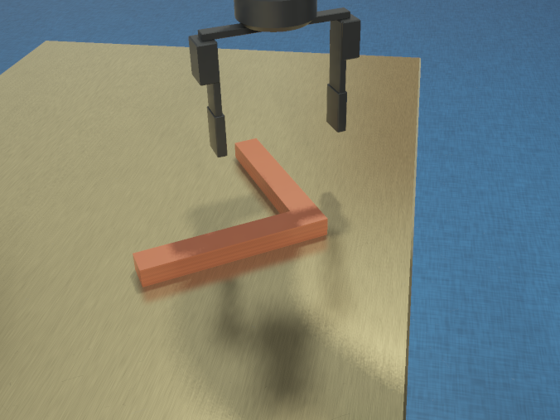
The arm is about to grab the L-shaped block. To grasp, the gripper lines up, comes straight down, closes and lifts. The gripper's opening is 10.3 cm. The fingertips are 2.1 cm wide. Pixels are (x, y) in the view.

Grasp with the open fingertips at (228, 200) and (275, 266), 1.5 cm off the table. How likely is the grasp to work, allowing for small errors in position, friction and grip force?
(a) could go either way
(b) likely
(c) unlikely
a
